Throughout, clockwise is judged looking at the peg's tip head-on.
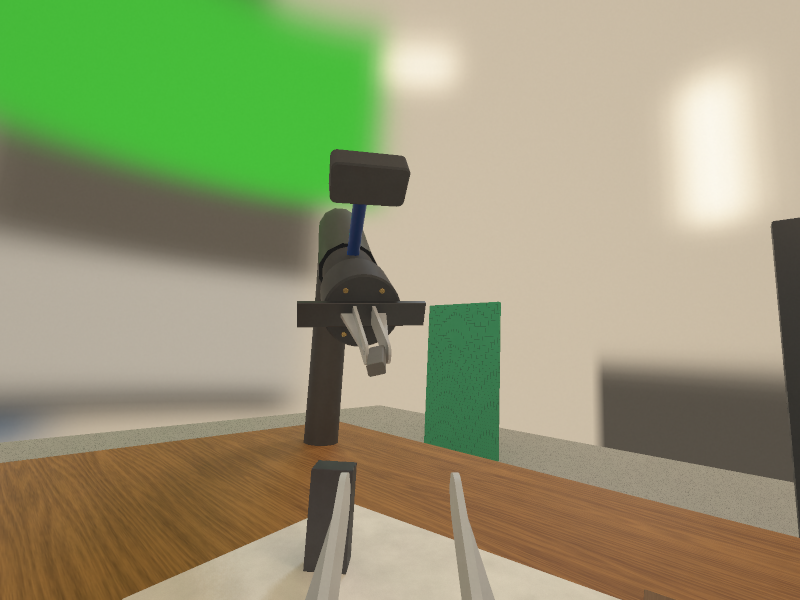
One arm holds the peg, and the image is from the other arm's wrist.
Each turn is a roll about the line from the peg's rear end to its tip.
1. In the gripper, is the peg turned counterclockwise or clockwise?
counterclockwise

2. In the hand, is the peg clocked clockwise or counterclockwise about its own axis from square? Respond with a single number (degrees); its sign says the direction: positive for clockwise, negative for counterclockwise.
-15

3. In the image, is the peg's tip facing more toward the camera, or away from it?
toward
